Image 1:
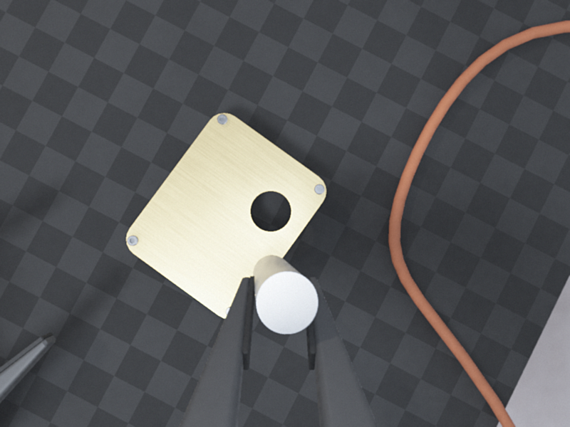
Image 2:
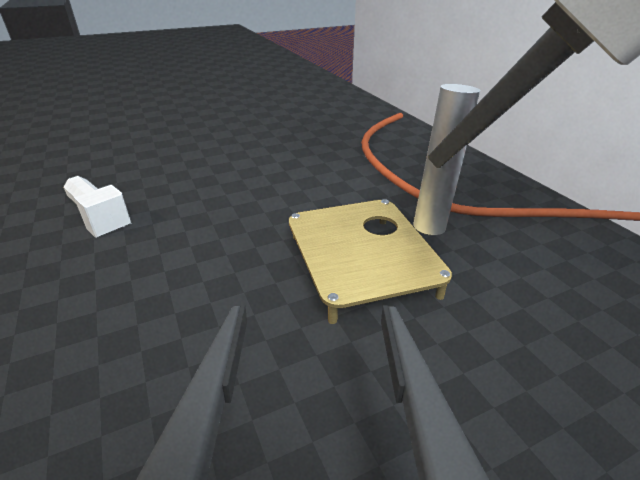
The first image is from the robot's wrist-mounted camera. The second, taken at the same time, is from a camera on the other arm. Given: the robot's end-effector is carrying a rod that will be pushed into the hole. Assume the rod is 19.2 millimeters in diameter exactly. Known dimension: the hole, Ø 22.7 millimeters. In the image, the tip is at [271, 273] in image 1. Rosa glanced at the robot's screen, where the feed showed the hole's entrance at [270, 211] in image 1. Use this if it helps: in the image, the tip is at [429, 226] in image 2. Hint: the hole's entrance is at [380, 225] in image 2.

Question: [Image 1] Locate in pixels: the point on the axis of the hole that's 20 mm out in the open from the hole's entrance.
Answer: [269, 209]
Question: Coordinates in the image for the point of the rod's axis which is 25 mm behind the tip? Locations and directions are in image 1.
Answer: [275, 280]
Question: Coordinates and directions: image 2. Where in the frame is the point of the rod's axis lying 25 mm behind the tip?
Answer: [437, 188]
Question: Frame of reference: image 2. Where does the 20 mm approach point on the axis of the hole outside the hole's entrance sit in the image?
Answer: [383, 198]
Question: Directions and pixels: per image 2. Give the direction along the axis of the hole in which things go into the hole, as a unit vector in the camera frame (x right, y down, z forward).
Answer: [0.00, 0.81, 0.59]
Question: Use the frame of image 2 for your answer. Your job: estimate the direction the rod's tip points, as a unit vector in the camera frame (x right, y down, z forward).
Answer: [-0.05, 0.84, 0.53]
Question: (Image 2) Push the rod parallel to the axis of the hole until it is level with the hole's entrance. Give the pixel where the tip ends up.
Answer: [426, 242]
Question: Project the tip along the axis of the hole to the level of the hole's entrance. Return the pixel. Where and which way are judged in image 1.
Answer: [272, 271]
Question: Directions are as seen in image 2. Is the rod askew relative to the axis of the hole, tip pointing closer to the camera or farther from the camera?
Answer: Closer
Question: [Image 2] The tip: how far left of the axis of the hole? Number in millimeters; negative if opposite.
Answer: -30.0
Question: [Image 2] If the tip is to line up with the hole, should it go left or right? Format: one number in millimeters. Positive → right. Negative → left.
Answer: -30.0
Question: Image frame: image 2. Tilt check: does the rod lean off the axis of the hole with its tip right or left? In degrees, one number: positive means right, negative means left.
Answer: -2
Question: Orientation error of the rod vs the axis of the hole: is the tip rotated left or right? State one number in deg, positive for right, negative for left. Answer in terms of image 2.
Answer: -2
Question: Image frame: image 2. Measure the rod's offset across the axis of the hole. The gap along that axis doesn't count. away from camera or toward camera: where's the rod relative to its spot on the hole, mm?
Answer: toward camera, 12.5 mm
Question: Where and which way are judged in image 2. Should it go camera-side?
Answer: No.
